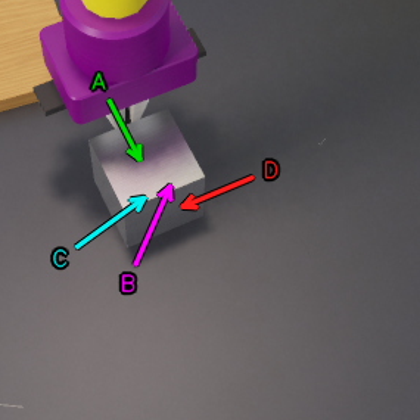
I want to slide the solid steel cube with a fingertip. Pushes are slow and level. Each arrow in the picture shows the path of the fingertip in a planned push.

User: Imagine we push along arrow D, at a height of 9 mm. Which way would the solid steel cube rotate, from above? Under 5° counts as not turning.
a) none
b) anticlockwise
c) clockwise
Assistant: c
